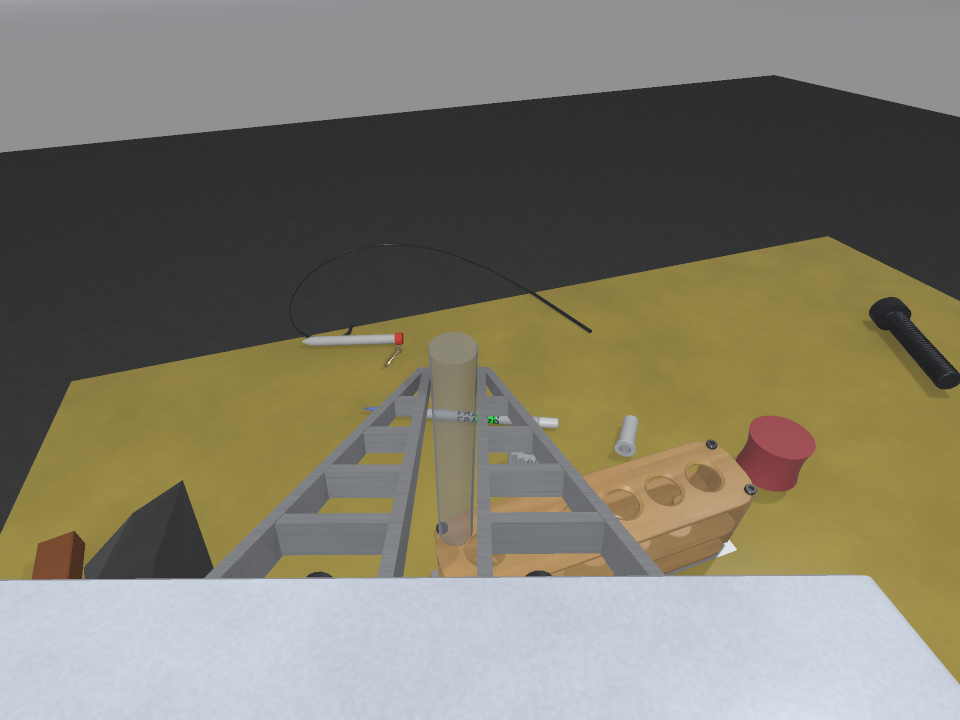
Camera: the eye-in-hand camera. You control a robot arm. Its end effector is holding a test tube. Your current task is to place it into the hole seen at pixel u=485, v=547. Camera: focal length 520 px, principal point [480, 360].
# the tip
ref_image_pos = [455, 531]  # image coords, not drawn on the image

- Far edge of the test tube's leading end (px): [455, 517]
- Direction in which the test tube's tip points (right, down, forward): [-0.02, 0.74, 0.67]
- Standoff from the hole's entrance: 9.1 mm
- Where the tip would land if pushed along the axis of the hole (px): [456, 541]
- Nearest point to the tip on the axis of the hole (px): [485, 536]

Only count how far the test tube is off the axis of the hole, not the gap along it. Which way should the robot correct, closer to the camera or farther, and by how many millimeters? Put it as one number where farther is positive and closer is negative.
-3.0 mm

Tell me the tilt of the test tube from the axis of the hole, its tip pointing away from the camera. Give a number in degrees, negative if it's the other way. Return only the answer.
0

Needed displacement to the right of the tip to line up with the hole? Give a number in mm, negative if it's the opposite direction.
+12.9

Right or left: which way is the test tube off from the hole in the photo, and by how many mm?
Left, 12.9 mm

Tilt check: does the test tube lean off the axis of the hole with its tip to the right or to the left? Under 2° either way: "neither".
neither
